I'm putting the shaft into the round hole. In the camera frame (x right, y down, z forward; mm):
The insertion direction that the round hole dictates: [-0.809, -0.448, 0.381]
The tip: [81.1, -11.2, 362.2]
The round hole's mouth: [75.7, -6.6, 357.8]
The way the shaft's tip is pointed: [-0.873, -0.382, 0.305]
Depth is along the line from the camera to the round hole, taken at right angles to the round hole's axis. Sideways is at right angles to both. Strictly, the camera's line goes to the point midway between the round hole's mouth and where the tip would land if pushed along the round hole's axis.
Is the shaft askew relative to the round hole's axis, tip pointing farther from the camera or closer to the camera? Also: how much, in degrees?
5° closer
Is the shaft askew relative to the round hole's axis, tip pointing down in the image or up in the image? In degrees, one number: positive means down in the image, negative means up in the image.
+4
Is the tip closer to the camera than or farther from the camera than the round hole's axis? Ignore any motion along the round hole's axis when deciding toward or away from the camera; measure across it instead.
Farther
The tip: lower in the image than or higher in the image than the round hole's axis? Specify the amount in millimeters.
5.9 mm higher
